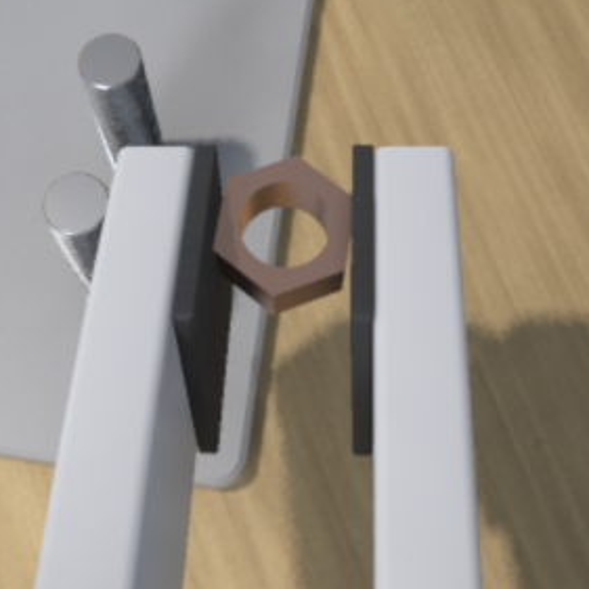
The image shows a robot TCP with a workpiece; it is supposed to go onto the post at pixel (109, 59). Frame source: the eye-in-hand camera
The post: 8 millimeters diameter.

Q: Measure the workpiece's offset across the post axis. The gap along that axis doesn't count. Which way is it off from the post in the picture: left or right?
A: Right
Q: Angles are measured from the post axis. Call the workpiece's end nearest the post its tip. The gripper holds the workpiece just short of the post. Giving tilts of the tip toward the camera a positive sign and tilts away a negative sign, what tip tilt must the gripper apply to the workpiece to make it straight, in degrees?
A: +3°
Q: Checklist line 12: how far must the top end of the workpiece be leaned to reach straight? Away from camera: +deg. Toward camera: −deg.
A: 3°
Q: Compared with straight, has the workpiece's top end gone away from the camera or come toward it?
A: Toward
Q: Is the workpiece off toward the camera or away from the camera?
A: toward the camera
